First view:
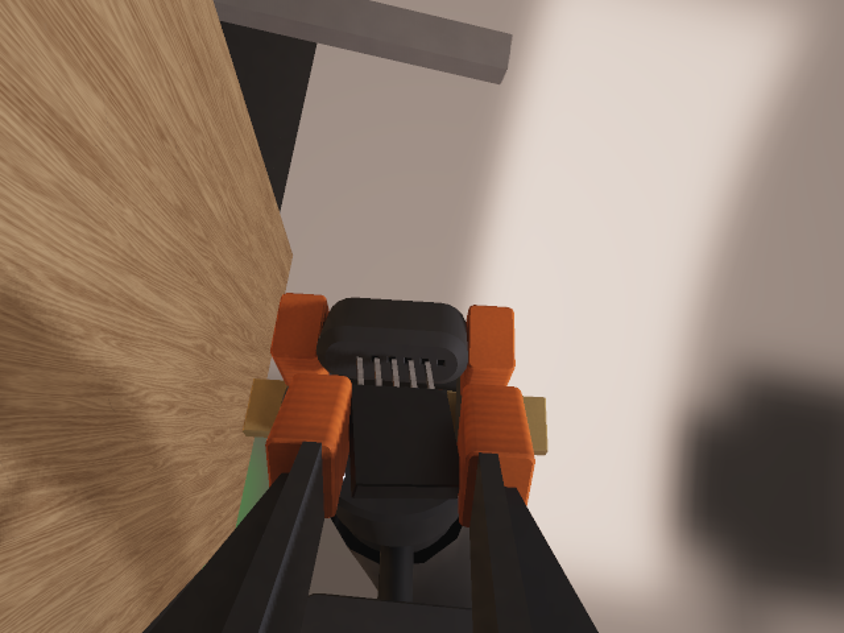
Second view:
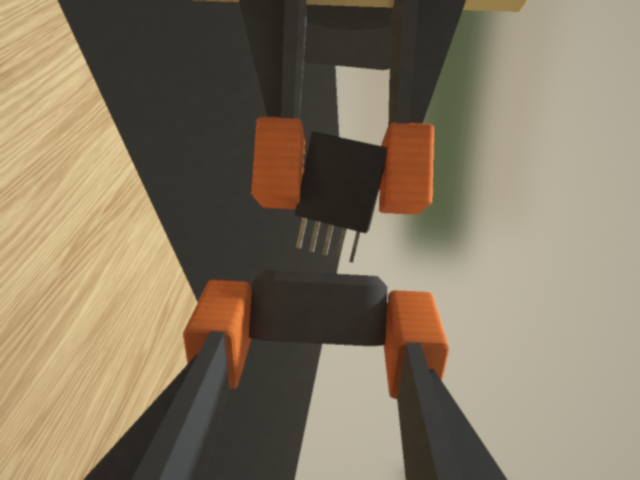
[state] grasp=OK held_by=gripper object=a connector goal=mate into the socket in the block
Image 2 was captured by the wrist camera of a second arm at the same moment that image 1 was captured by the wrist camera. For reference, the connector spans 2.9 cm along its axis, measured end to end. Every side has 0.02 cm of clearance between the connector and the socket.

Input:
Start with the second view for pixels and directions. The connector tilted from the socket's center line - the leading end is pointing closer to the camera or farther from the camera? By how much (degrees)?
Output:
17 deg farther
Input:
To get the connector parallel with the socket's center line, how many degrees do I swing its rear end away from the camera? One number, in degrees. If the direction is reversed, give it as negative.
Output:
17
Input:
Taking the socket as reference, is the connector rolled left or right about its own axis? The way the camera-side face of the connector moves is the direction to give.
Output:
Left
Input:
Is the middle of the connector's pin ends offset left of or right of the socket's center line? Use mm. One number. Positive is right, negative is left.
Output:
-2.7
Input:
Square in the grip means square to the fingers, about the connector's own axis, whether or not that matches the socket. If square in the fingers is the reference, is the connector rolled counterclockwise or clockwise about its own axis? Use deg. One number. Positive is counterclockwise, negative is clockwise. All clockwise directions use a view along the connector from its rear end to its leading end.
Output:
-12
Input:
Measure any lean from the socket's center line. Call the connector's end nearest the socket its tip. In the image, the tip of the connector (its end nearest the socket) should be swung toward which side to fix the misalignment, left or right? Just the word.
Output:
right
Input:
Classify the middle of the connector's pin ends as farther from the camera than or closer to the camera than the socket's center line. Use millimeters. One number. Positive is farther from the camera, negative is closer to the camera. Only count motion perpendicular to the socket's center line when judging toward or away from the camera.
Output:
2.7
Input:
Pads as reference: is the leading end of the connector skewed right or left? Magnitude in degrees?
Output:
10 deg left
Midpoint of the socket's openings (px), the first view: (407, 361)
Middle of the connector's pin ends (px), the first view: (393, 361)
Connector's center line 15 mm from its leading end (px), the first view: (400, 423)
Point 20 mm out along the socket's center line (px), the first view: (401, 420)
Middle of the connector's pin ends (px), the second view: (324, 254)
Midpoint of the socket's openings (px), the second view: (334, 273)
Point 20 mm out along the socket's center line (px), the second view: (338, 193)
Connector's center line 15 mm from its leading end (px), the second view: (337, 196)
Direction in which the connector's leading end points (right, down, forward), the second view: [-0.21, 0.96, 0.20]
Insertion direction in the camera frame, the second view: [-0.05, 0.99, -0.10]
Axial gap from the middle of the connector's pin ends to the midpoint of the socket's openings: 4.7 mm
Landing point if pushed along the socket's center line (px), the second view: (323, 273)
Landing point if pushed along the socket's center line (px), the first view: (395, 349)
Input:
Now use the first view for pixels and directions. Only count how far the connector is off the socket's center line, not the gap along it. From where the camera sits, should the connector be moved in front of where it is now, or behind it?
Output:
behind
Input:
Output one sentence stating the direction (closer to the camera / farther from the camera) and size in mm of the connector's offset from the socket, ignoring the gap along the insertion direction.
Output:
The connector is 2.5 mm closer to the camera.
